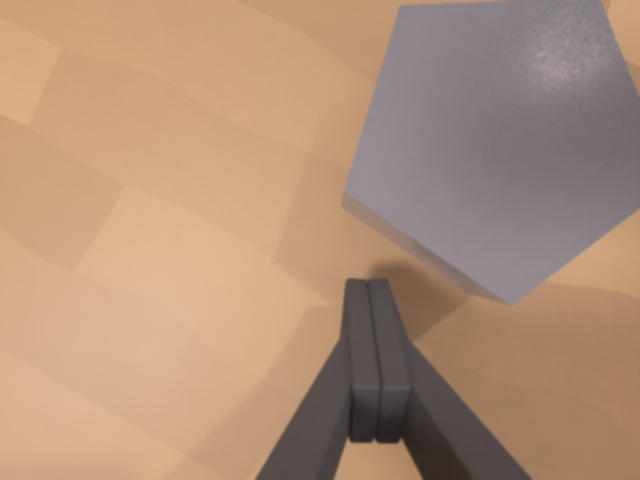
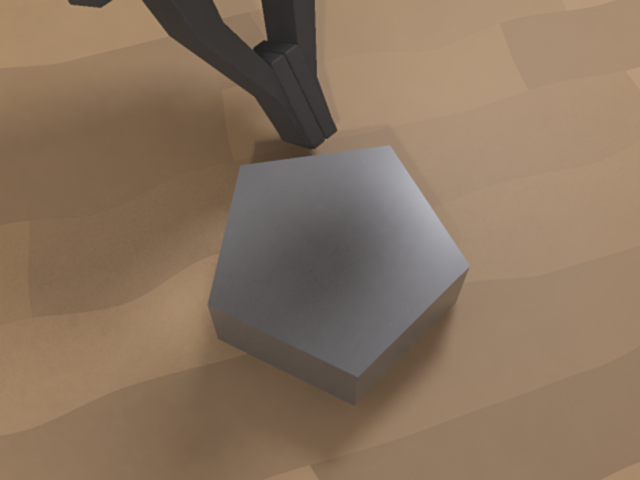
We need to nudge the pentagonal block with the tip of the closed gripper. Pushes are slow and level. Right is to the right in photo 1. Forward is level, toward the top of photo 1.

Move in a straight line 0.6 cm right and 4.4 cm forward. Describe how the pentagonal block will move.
It slides, and turns clockwise by about 35° (seen from above).
